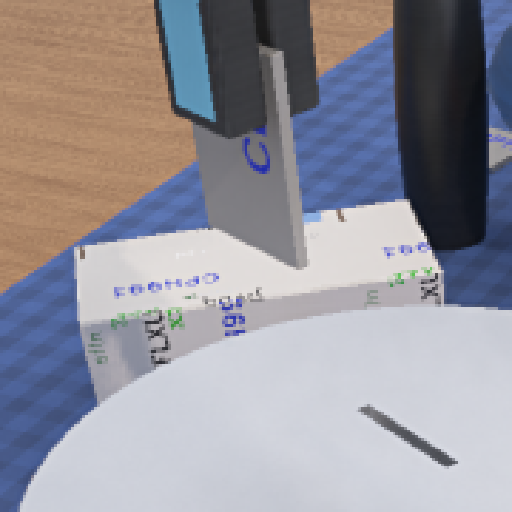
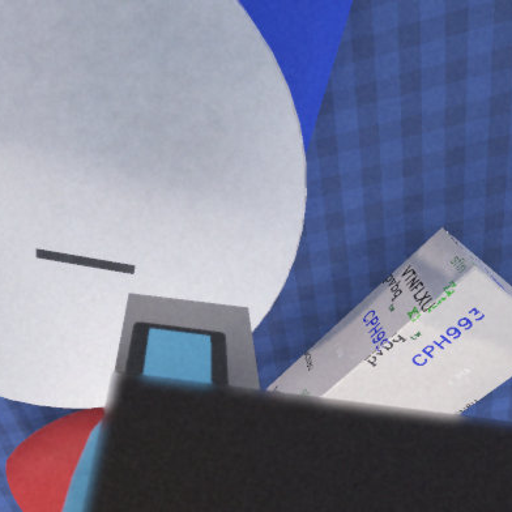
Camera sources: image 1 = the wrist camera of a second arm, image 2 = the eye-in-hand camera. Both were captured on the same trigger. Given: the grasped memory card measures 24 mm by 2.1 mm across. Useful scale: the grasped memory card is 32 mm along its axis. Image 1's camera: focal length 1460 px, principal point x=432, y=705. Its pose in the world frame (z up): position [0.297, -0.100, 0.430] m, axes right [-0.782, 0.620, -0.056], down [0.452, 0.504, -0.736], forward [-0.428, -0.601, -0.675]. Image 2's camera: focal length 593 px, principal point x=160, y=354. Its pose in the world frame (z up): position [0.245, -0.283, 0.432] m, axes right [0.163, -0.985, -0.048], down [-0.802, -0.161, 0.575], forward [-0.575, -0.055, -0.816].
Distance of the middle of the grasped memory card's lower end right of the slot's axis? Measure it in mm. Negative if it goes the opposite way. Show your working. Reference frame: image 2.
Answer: Leading end at x=187, y=304, slot at x=85, y=261
Gap along the axis ≈ 27.9 mm
Pushed straight in, it lands at x=189, y=244
Its miss has a component of 98.8 px right
Scale that way ≈ 4.14 px/mm
Offset = 98.8 / 4.14 = 23.9 mm
=> 23.9

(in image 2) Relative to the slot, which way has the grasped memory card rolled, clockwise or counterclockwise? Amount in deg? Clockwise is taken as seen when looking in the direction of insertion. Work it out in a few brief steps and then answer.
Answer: Across its leading end, its midline runs from x=128, y=296 to x=247, y=311
Matched to the slot, that would run from x=128, y=294 to x=246, y=313
So it's rolled about 3° counterclockwise
=> Counterclockwise, 3°

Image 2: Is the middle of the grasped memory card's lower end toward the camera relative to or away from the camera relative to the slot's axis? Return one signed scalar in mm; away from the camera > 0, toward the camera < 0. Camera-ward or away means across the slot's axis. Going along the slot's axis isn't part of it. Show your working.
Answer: Image 2: leading end at x=187, y=304, slot at x=85, y=261
Image 1: leading end at x=257, y=245, slot at x=406, y=435
Let g be the gap along the axis, d the offset away from image 2's camera, and s the offset to the right in image 2
s ≈ 23.9 mm
In image 2 it looks 1.1 mm out along the axis: 0.47 g + 0.87 d - 0.15 s = 1.1
In image 1 it looks 31.4 mm out along the axis: 0.85 g + 0.29 d + 0.44 s = 31.4
Solving: g = 27.9 mm, d = -9.7 mm
=> -9.7
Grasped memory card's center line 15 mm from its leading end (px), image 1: x=243, y=152
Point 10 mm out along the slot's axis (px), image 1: x=402, y=381
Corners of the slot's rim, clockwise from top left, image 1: x=356, y=409, x=368, y=404, x=459, y=462, x=447, y=468
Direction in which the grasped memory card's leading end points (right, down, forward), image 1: [0.06, 0.74, 0.67]
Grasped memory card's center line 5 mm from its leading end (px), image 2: x=187, y=317
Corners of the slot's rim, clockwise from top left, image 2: x=36, y=248, x=135, y=265, x=133, y=274, x=35, y=257
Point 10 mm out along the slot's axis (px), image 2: x=78, y=280
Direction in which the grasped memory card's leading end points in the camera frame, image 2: [0.05, -0.58, 0.82]
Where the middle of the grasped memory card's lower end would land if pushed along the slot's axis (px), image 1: x=279, y=399
